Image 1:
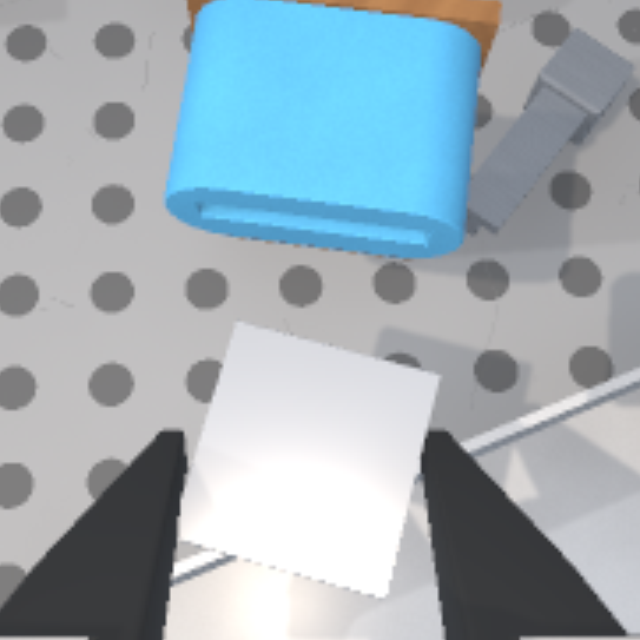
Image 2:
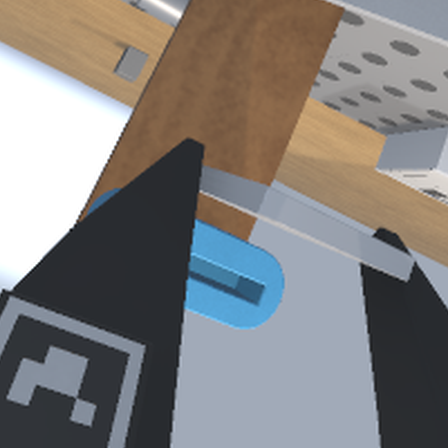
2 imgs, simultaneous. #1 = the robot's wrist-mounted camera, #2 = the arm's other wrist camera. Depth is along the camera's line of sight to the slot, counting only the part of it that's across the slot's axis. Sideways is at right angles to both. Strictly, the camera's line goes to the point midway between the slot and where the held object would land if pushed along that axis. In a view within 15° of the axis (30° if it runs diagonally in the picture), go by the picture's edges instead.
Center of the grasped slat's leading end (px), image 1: (337, 350)
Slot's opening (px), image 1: (313, 224)
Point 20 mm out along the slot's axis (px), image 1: (296, 345)
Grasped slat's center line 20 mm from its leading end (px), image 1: (306, 460)
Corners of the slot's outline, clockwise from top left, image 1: (198, 203), (429, 233), (425, 244), (201, 215)
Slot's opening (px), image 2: (200, 269)
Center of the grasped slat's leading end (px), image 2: (232, 195)
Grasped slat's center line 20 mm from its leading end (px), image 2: (283, 214)
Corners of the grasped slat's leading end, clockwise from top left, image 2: (170, 154), (295, 213), (288, 231), (161, 174)
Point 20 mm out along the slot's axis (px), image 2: (232, 292)
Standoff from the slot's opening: 1.52 cm
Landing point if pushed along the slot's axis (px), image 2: (209, 187)
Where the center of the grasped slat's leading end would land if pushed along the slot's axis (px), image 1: (347, 267)
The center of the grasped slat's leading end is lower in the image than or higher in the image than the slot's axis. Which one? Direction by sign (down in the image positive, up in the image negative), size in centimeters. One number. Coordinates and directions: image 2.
-1.78
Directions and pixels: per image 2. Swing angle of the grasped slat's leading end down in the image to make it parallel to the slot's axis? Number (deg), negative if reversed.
0
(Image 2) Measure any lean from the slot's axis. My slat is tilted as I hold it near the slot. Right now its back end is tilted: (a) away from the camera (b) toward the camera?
a
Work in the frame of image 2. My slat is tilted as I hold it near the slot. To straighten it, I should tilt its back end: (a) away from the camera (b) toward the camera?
b
